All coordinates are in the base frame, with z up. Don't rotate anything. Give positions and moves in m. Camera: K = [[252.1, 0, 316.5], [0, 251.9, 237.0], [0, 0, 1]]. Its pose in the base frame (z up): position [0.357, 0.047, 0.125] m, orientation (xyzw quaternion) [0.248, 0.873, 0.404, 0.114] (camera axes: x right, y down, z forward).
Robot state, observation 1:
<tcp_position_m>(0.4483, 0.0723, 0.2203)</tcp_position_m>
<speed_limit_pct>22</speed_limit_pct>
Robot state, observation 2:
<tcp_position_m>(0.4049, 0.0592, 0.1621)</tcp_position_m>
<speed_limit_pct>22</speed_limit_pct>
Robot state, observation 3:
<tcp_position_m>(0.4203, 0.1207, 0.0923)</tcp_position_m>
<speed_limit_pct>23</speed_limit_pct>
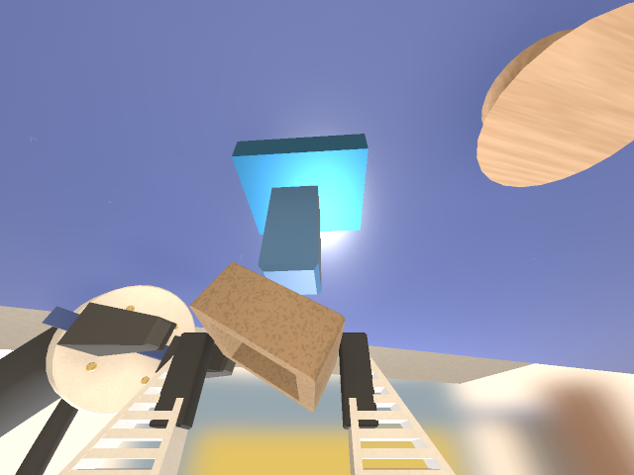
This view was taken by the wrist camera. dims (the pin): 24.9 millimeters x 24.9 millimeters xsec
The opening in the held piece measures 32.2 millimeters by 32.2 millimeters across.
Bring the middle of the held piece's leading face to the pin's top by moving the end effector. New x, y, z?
(0.4218, 0.1235, 0.0757)
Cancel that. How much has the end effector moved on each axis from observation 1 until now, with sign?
(-0.0280, 0.0484, -0.1280)
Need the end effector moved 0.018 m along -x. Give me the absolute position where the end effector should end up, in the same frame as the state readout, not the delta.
(0.4023, 0.1207, 0.0923)
